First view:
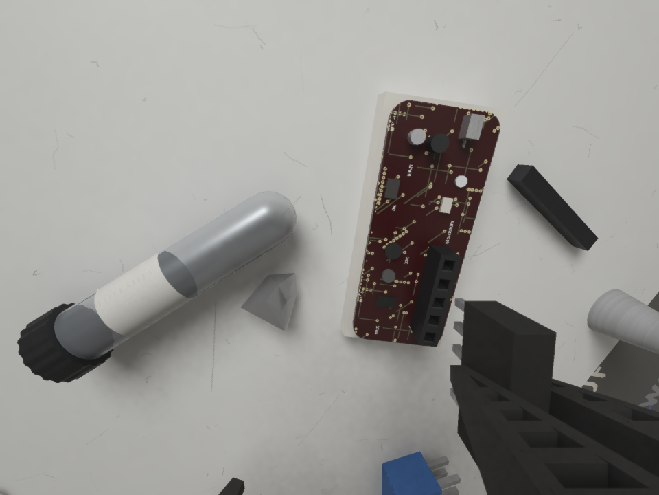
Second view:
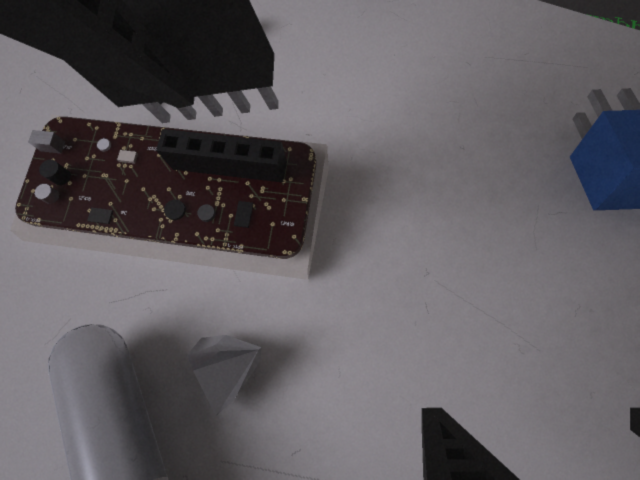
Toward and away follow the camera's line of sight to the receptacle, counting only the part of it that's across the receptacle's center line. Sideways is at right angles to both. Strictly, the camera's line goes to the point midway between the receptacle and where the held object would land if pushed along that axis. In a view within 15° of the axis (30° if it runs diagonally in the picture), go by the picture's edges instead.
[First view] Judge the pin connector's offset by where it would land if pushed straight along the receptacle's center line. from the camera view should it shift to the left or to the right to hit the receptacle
to the right
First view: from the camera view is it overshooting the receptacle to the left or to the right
to the left
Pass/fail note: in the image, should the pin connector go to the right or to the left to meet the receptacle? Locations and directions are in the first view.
To the right
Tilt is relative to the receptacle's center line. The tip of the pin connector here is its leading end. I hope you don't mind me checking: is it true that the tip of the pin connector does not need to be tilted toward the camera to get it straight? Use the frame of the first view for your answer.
No
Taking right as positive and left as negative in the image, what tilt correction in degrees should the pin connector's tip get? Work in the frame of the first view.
7°
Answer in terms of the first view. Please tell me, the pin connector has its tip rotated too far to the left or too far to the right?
Too far to the left.
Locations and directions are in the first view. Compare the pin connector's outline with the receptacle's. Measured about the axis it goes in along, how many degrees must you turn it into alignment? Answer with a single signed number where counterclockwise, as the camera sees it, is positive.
-8 degrees
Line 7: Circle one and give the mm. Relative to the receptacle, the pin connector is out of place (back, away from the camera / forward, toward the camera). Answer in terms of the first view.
Back, away from the camera, 4.2 mm
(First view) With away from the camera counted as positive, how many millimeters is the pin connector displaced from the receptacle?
4.2 mm
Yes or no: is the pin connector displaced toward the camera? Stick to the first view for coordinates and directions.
No
